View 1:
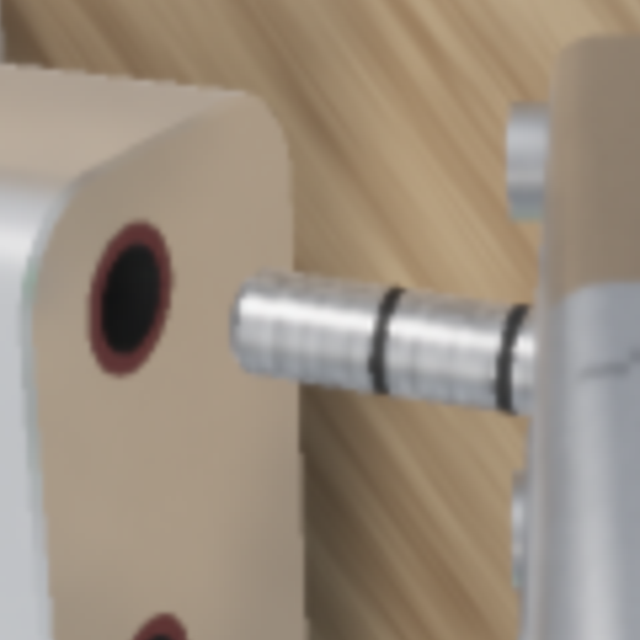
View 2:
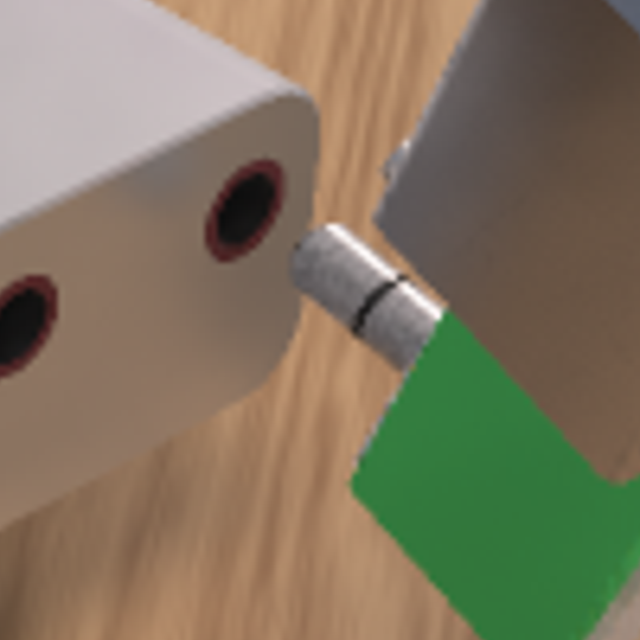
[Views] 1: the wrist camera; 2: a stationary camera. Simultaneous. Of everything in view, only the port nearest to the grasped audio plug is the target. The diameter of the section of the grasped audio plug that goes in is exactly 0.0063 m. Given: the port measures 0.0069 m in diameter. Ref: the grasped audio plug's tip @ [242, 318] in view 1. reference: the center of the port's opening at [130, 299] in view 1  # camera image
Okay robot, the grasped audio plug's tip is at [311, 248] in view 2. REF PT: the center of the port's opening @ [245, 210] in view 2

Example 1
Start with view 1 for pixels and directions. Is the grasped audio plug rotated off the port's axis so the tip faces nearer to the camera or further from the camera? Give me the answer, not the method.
Nearer
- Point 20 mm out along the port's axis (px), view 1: [429, 345]
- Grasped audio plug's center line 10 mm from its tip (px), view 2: [390, 315]
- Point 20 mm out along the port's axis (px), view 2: [417, 312]
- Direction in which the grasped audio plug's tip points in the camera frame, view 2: [-0.57, -0.64, 0.51]
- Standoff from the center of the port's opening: 7.8 mm
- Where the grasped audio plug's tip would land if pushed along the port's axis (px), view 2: [244, 208]
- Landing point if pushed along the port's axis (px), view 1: [129, 300]
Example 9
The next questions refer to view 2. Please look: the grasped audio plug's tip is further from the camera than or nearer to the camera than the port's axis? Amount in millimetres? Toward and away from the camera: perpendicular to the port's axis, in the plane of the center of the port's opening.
Nearer, 0.1 mm
